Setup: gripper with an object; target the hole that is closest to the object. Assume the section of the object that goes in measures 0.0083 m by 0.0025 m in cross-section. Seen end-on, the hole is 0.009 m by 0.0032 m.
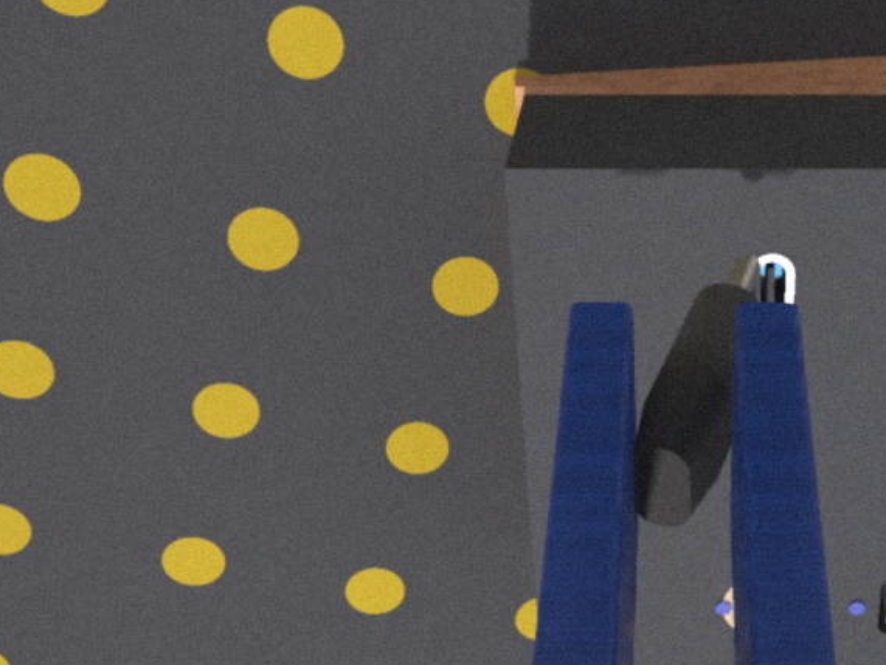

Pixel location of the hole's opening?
(770, 299)
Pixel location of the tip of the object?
(748, 289)
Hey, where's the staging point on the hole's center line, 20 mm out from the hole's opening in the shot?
(781, 396)
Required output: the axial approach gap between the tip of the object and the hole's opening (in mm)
16.2
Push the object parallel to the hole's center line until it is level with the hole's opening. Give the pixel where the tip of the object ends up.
(742, 217)
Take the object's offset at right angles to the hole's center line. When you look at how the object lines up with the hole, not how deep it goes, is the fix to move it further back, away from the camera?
Yes
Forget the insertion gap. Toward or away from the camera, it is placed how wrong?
Too much toward the camera
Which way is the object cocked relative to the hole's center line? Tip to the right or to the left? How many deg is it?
16° right
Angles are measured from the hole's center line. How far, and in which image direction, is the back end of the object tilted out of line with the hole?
16° to the left
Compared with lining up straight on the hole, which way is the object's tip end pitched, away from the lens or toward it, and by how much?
Toward the lens, 5°
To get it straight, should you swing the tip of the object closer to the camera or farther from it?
farther
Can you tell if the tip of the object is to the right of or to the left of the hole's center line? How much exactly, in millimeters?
2.2 mm left
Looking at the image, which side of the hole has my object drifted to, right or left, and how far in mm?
Left, 2.2 mm
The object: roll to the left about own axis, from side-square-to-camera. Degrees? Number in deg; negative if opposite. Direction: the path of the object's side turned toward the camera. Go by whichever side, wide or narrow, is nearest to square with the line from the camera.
19
